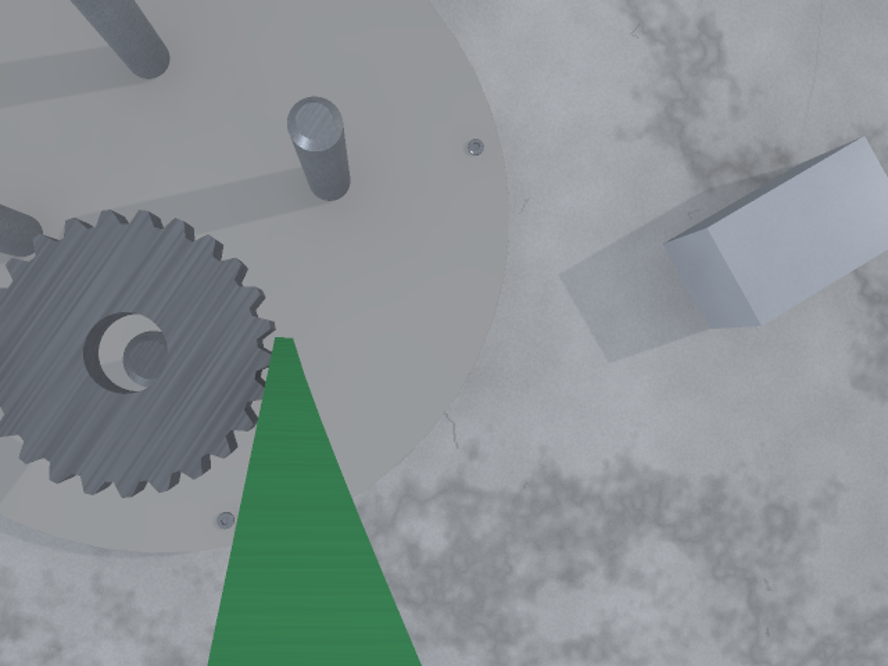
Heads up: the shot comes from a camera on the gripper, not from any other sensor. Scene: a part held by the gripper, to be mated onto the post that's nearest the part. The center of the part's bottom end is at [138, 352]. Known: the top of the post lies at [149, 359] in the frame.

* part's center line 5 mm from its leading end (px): [130, 352]

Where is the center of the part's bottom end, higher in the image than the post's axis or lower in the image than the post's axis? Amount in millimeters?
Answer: higher, 1.5 mm

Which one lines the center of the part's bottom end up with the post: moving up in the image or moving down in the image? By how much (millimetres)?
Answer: down, 1.5 mm
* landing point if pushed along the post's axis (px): [149, 352]

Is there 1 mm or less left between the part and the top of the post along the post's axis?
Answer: no
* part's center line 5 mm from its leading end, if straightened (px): [130, 352]
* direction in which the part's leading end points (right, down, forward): [-0.10, 0.02, 1.00]
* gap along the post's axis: 6.9 mm
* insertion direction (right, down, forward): [-0.10, 0.02, 1.00]
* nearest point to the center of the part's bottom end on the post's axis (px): [139, 360]
